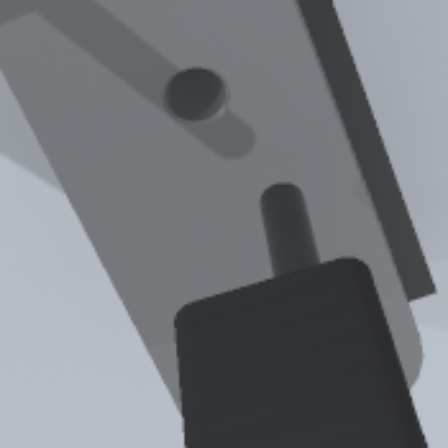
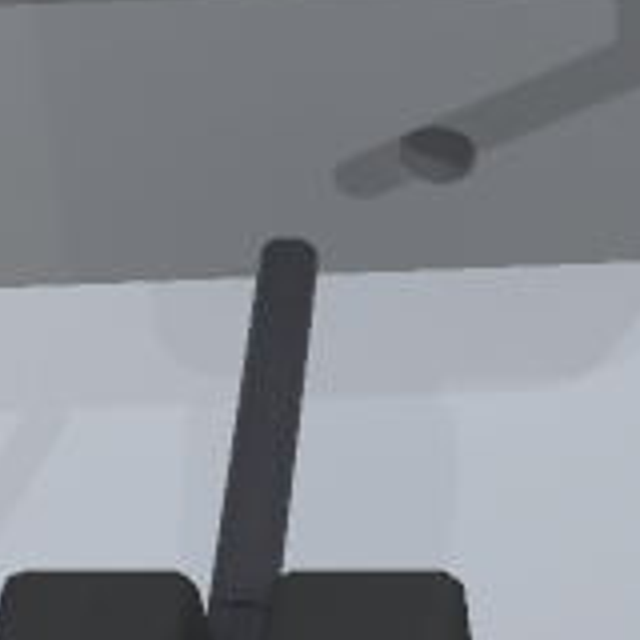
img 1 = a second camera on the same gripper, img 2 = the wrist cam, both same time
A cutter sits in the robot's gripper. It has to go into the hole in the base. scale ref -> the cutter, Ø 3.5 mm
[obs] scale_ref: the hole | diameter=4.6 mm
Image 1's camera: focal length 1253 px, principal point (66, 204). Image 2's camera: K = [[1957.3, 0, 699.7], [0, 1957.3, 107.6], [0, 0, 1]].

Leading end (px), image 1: (281, 200)
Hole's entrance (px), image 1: (196, 96)
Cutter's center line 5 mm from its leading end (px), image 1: (288, 233)
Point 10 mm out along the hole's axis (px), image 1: (205, 161)
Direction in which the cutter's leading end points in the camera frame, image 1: [0.04, -0.49, 0.87]
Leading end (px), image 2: (290, 253)
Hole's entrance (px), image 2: (437, 158)
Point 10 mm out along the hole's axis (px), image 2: (421, 278)
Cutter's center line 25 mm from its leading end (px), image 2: (242, 608)
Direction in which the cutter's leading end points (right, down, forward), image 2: [-0.06, -0.65, 0.76]
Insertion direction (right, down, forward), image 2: [-0.01, -0.65, 0.76]
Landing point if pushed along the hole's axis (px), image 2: (299, 205)
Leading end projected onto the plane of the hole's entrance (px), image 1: (275, 172)
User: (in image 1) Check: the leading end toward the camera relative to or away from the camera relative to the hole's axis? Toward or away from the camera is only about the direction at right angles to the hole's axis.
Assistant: Away
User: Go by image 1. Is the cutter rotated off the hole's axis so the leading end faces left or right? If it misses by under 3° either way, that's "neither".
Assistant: neither
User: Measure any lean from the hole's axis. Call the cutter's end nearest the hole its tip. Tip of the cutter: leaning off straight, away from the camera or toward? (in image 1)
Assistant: Away
